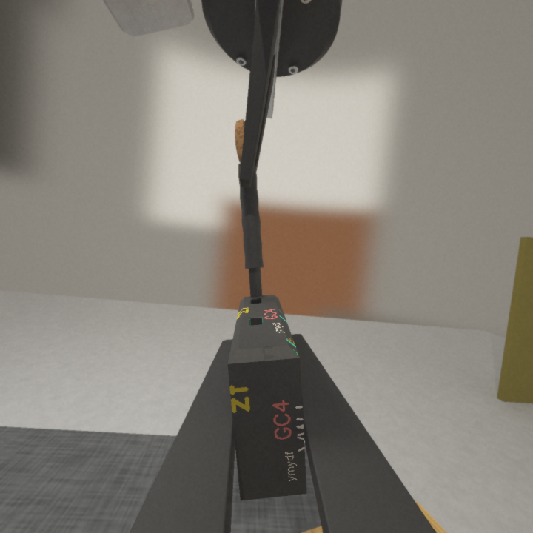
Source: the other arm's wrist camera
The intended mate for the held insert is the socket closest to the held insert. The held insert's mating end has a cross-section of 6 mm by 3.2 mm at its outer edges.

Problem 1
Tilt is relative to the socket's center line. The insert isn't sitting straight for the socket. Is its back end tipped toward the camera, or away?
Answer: Away
